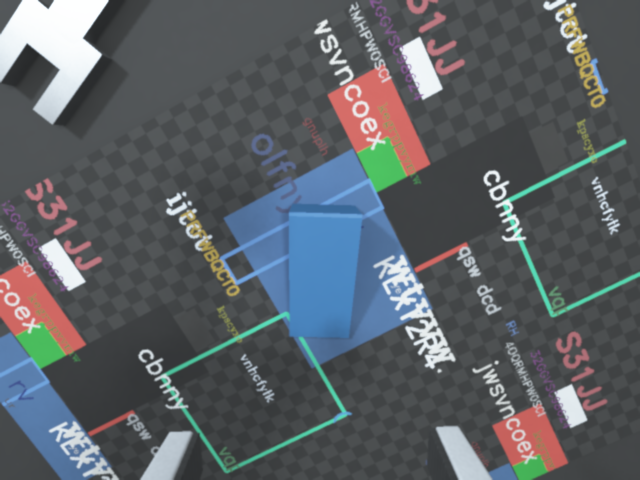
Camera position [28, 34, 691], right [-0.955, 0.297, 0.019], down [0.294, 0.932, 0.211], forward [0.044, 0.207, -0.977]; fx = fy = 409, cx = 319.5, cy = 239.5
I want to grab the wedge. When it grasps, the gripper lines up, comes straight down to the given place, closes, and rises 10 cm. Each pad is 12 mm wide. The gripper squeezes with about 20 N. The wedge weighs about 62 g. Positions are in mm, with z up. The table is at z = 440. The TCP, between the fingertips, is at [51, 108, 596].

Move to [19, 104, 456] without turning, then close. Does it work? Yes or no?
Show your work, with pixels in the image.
Open fingertips: [310, 261] and [411, 260]
Their height above the table: 16 mm
Way in: a finger hits the wedge at [306, 257].
Answer: No

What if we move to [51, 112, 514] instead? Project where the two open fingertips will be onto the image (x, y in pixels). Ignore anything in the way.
[251, 330] and [380, 328]

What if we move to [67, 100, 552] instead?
[183, 360] and [346, 357]
